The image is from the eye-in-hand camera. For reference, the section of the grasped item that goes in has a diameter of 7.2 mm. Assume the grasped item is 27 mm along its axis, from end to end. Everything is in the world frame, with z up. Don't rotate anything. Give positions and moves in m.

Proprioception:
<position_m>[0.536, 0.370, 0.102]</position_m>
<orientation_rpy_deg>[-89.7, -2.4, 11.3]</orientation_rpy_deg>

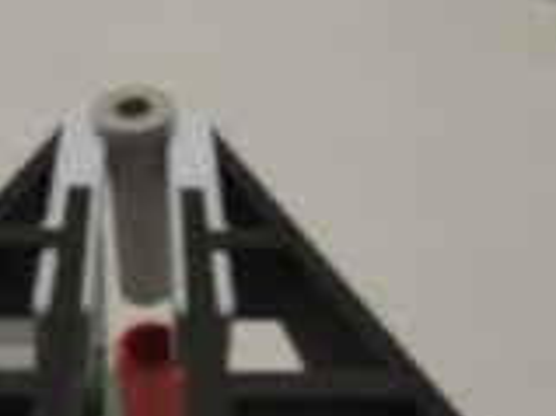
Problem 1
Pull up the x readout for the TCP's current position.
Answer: 0.536
